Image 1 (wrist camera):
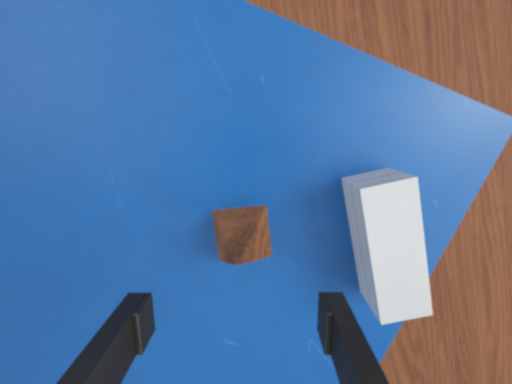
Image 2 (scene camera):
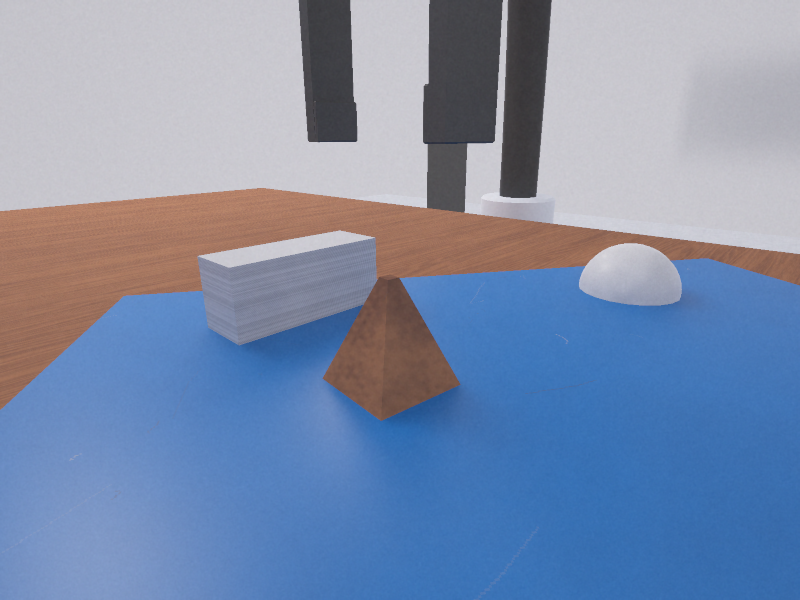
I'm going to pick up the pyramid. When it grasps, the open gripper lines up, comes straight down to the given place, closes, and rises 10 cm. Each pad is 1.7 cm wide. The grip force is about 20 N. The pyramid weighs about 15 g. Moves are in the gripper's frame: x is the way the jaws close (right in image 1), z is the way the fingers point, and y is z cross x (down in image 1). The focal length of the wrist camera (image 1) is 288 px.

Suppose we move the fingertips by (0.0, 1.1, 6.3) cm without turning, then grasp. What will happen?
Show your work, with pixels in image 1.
Open fingertips: (190, 264) and (296, 264)
Their height above the table: 2.5 cm
Way in: clear.
The fingers overlap it by 1.7 cm from their tips.
Width at the pads: 1.8 cm
Once gripped, the pads press on it about 25° from head-on.
Weight: about 15 g
Center of mass: (241, 240), 0.6 cm horizontally from the middle of where it's gripped
The pads can hold that.
Answer: It's held firmly, and lifts cleanly.
